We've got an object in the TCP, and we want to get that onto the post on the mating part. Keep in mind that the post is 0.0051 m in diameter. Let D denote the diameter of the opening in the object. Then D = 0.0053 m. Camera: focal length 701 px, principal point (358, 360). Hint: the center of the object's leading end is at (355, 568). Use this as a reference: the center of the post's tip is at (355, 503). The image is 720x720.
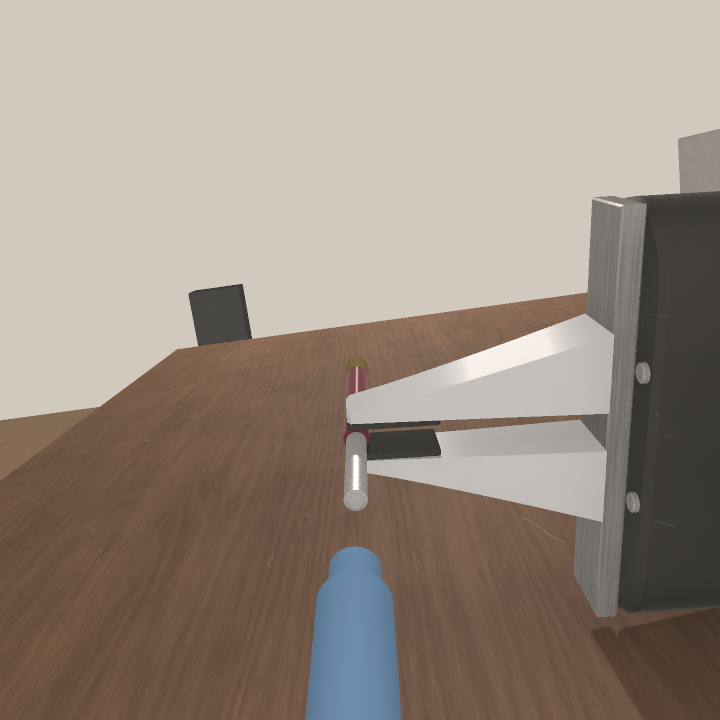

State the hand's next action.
It's lined up and straight, so slide it straight on.
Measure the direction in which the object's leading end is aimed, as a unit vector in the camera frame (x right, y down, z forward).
[0.00, -0.31, 0.95]
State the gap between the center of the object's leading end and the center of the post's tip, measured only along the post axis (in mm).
23.0
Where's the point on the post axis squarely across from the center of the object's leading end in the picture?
(355, 568)
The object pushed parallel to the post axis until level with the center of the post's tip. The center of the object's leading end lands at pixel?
(355, 503)
